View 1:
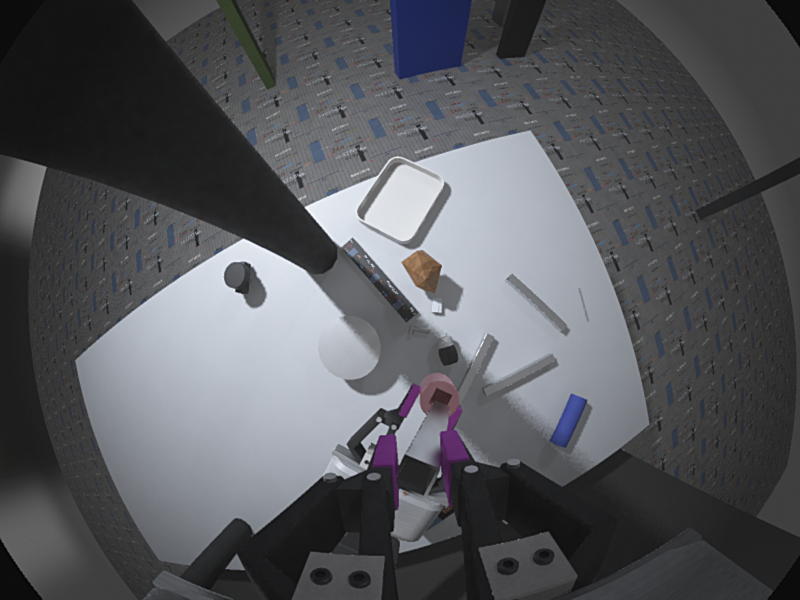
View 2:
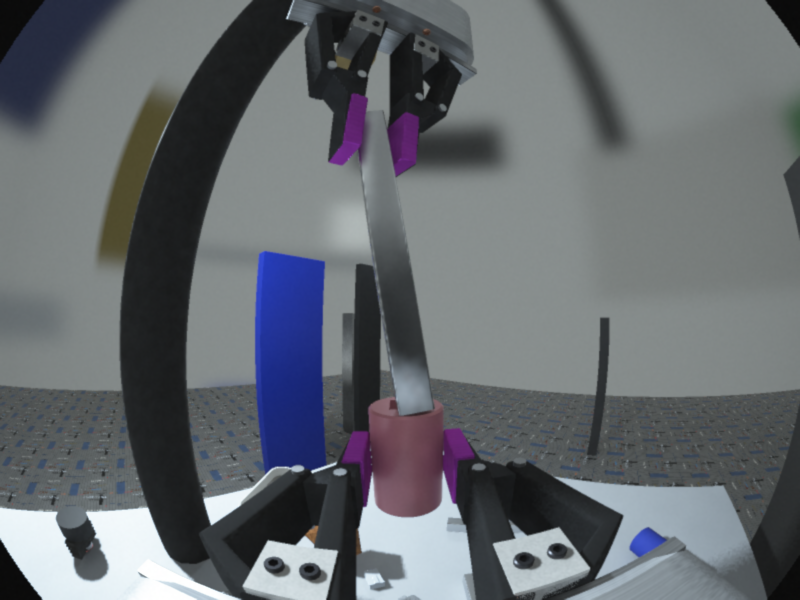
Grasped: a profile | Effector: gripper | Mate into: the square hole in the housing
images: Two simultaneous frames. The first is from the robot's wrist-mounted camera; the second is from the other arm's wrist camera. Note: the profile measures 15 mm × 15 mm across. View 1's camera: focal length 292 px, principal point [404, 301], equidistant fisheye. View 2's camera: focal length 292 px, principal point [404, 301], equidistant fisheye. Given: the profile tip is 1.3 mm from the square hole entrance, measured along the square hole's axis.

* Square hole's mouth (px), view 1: [440, 399]
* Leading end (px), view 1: [439, 411]
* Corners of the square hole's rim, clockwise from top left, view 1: [436, 387], [452, 395], [444, 410], [428, 403]
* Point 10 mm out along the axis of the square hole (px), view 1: [441, 401]
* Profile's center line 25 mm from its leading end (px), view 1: [436, 417]
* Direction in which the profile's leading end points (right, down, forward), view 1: [0.18, 0.18, 0.97]
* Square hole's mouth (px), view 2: [406, 404]
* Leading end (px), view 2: [414, 407]
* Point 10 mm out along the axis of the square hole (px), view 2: [405, 383]
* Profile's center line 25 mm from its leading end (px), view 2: [405, 351]
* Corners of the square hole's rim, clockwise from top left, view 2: [389, 400], [421, 399], [424, 408], [389, 409]
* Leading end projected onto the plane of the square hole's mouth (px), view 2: [415, 410]
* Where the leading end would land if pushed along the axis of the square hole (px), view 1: [438, 411]
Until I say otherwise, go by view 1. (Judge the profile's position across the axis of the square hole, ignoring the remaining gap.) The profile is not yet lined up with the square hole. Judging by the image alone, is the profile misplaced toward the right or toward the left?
Toward the left
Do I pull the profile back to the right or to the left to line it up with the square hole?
right
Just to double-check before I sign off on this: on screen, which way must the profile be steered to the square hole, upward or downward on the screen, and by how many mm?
Upward, 10.4 mm
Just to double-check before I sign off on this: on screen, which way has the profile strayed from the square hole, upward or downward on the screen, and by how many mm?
Downward, 10.4 mm
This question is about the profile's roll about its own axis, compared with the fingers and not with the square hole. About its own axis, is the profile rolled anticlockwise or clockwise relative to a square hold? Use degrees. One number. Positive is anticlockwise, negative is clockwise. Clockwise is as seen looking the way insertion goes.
-26
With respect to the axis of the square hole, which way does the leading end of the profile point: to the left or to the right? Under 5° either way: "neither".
Right
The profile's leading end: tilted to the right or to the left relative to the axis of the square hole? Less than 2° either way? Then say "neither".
Right
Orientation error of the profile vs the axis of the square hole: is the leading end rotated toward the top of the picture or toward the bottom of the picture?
Down
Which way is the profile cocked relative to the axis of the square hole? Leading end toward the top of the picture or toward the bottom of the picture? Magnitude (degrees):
Down, 4°
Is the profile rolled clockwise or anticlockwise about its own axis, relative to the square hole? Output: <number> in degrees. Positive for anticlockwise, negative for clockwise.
+5
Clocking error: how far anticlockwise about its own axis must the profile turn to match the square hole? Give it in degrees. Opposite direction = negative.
-5
